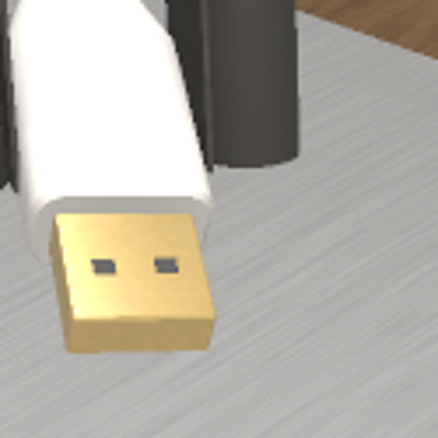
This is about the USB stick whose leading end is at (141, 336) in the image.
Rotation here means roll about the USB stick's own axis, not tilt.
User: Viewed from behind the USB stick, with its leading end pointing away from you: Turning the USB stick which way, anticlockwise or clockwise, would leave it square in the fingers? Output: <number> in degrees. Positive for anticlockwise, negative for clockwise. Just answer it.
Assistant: -5.0
